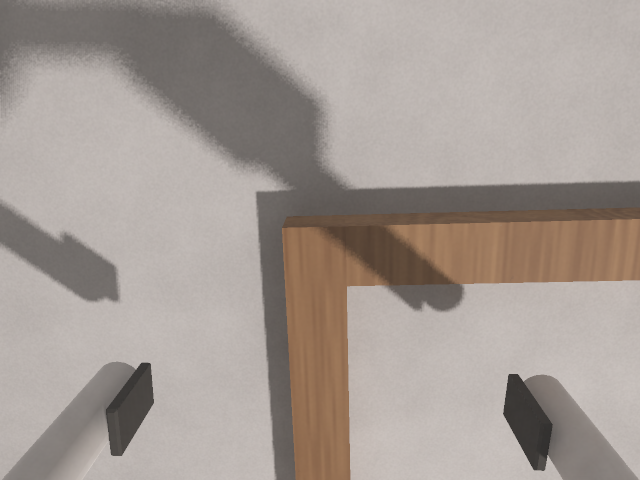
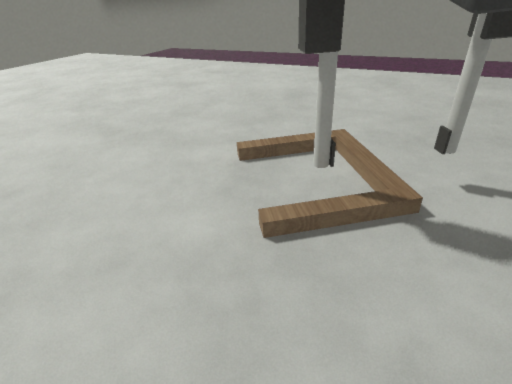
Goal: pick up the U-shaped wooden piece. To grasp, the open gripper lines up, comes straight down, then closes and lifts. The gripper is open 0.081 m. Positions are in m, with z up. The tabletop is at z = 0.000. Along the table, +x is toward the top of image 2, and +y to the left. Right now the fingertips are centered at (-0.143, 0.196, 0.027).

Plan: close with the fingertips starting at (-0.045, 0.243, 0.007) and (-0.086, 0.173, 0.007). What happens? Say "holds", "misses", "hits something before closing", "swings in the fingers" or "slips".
slips
